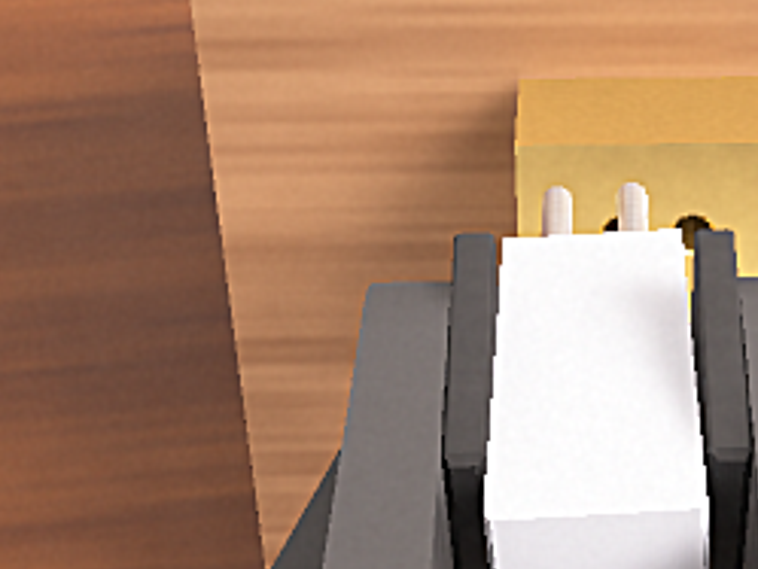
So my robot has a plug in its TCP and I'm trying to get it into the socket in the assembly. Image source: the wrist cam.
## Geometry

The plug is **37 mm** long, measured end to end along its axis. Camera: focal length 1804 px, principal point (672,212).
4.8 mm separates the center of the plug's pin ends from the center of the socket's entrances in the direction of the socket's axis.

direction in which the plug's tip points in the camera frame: [-0.04, -0.50, 0.87]
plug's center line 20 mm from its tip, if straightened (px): (596,363)
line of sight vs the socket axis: 31°
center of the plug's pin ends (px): (594,197)
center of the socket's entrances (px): (657,235)
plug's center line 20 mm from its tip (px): (596,363)
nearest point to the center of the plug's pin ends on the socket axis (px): (660,270)
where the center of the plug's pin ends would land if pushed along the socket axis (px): (593,164)
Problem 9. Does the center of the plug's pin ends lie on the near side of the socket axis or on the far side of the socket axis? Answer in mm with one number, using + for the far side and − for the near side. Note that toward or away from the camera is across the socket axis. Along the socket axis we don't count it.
-6.1
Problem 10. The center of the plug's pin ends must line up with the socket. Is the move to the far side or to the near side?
far side
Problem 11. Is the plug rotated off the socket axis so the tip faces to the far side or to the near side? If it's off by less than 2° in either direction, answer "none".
none
